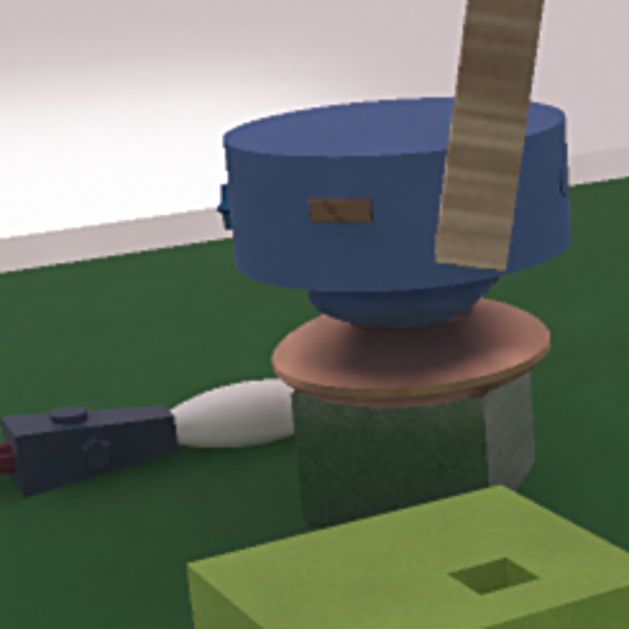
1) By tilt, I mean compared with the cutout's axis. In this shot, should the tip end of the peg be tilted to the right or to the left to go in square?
It should be tilted to the right.
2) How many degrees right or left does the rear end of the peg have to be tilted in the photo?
11° left.
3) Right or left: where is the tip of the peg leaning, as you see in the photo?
left
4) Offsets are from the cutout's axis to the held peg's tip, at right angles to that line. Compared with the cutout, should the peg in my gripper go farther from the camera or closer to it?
It should go closer to the camera.
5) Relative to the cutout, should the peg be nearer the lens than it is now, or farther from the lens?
Nearer
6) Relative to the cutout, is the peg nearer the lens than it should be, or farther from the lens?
Farther
